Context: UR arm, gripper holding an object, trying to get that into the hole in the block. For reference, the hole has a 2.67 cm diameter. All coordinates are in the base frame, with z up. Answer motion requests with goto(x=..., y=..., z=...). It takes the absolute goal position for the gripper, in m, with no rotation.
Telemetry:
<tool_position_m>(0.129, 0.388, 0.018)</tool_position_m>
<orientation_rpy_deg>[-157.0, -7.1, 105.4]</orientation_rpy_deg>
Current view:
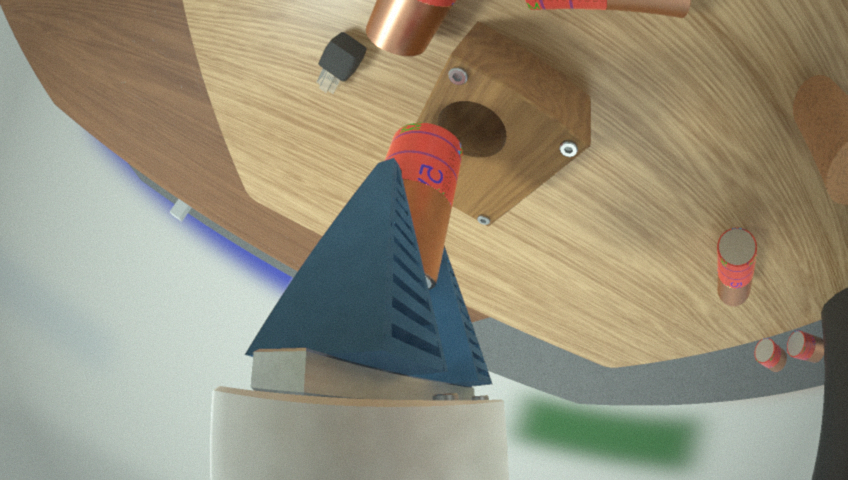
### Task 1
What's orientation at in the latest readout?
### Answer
[-157.0, -7.1, 105.4]
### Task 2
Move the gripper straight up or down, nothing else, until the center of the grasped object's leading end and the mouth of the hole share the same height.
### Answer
goto(x=0.129, y=0.388, z=0.007)
